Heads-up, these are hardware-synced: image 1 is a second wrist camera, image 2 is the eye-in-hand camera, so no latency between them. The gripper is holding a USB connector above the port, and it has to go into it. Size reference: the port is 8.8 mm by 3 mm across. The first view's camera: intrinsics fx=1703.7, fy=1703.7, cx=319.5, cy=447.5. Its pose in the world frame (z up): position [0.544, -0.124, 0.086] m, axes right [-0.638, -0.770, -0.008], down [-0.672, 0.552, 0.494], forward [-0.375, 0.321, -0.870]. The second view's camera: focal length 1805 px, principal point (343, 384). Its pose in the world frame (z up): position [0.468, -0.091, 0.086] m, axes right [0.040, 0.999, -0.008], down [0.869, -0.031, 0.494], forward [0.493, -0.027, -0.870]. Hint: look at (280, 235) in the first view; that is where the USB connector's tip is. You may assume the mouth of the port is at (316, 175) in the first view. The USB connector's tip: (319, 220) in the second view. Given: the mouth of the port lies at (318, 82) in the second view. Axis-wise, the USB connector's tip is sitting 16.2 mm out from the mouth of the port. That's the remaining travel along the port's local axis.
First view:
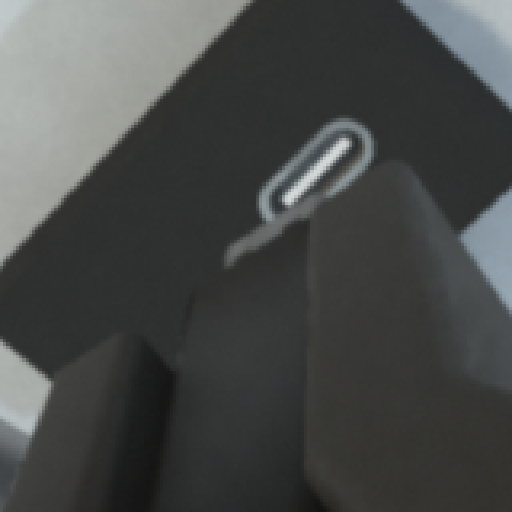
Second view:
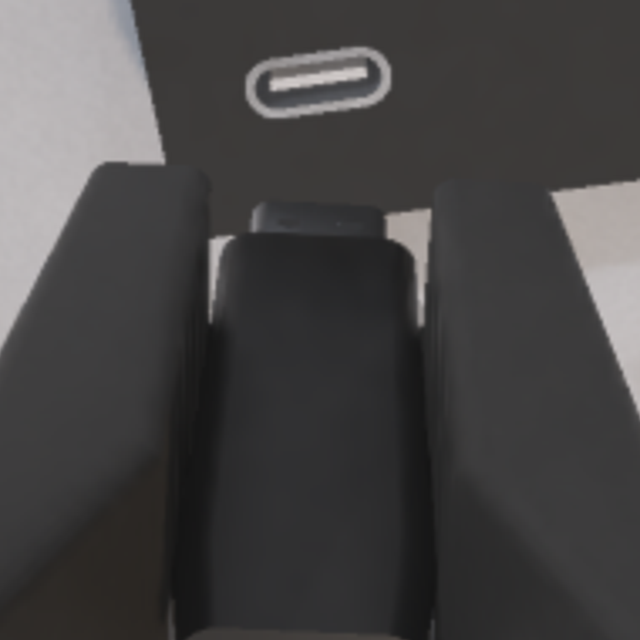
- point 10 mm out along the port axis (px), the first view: (314, 228)
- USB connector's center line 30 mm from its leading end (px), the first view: (260, 472)
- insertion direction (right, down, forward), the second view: [0.01, -0.49, 0.87]
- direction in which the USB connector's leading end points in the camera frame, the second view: [0.01, -0.50, 0.87]
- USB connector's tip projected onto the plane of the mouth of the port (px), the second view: (324, 123)
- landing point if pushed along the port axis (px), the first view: (286, 148)
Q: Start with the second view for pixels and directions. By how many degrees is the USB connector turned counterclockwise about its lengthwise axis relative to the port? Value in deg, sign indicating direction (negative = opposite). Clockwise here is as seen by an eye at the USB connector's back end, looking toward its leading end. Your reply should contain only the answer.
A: -12
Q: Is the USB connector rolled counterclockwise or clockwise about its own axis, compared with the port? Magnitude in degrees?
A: clockwise, 12°
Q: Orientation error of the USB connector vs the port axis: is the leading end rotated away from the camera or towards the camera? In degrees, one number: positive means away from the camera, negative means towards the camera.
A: 0
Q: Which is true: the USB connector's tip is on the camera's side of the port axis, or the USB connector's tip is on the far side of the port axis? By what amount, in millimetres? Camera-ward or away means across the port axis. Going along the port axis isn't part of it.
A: far side, 2.9 mm
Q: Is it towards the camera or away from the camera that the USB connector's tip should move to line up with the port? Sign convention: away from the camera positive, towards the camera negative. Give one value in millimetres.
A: -2.9
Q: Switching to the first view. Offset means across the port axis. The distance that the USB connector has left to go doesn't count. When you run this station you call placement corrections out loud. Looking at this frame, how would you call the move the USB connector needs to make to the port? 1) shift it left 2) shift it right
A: 2
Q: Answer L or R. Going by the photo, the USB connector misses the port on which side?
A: L
